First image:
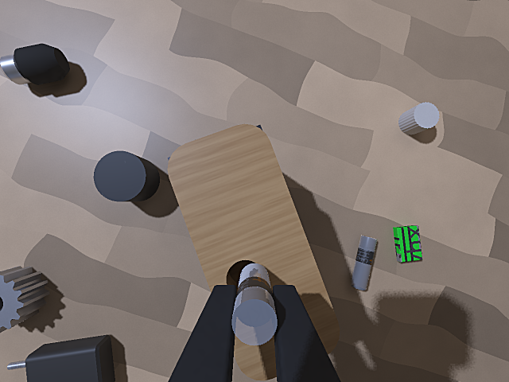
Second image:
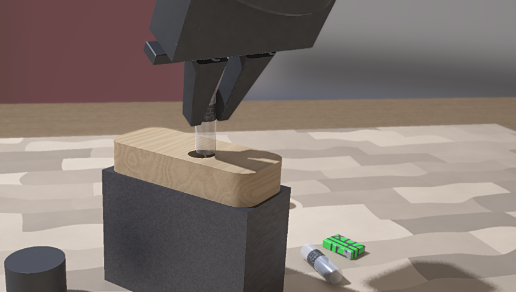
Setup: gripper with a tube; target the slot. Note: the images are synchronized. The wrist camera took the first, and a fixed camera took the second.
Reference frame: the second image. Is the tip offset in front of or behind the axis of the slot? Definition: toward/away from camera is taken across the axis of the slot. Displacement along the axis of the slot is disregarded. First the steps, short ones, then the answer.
The second image: tip at (205, 152), slot at (201, 154)
The first image: tip at (254, 277), slot at (245, 279)
Let g be the gap along the axis, d the offset away from the second image's camera, and s the offset to the right in the second image
s ≈ 2.5 mm
In the second image it looks 1.2 mm out along the axis: 0.95 g + 0.3 d = 1.2
In the first image it looks -0.7 mm out along the axis: 0.29 g - 0.78 d + 0.55 s = -0.7
Solving: g = 0.4 mm, d = 2.8 mm
Answer: behind

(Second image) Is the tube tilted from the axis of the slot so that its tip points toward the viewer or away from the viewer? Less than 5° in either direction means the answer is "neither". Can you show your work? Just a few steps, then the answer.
If it were straight, the tube would be seen about 72° from end-on
It's seen about 71° from end-on
Its back end leans 72 - 71 = 1° toward the viewer, so its tip points away from the viewer
Answer: neither

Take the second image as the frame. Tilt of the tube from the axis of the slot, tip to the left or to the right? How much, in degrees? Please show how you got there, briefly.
Tip at (205, 152)
20 mm back along its center line: (205, 117)
If it were straight, that would be at (207, 117)
The difference has a component of 1.4 px to the left
At about 1.83 px/mm, that's 1.4 / 1.83 = 0.8 mm
Its back end leans asin(0.8 / 20) = 2° that way, so its tip points to the right
Answer: right, 2°

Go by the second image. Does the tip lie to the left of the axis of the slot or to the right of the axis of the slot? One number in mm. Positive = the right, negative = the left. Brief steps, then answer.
Tip at (205, 152), slot at (201, 154)
Gap along the axis ≈ 0.4 mm
Pushed straight in, it lands at (205, 152)
Its miss has a component of 4.5 px to the right
Scale that way ≈ 1.8 px/mm
Offset = 4.5 / 1.8 = 2.5 mm
Answer: +2.5
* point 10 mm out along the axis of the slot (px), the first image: (245, 287)
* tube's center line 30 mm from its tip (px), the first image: (254, 308)
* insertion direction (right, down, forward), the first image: [-0.05, 0.04, 1.00]
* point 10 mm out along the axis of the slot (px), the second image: (201, 136)
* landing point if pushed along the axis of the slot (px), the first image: (254, 276)

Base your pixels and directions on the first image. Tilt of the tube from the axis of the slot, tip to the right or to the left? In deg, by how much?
right, 3°

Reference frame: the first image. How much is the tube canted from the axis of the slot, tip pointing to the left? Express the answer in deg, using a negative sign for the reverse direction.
-3
